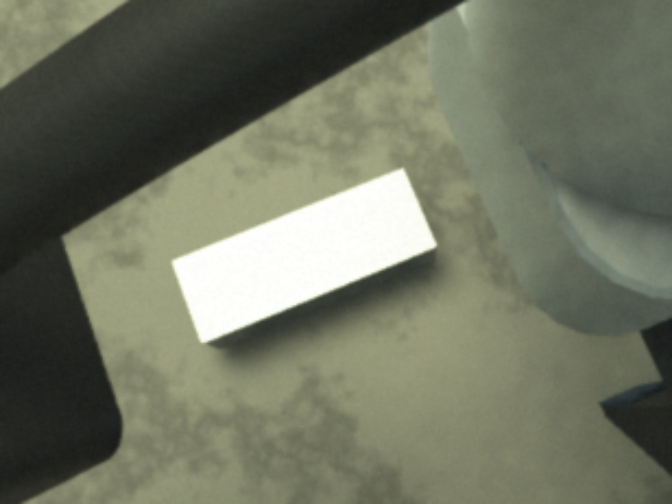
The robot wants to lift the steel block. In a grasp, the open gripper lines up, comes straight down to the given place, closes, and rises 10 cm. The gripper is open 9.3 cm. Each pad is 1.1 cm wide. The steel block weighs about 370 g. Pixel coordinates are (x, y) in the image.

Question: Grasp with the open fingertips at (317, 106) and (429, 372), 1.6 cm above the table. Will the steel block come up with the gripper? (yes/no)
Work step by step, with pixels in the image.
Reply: Way in: clear.
The fingers overlap it by 0.8 cm from their tips.
Width at the pads: 2.5 cm
Once gripped, the pads press on it head-on.
Weight: about 370 g
Center of mass: (309, 260), 2.1 cm horizontally from the middle of where it's gripped
The pads can hold that.
Answer: yes
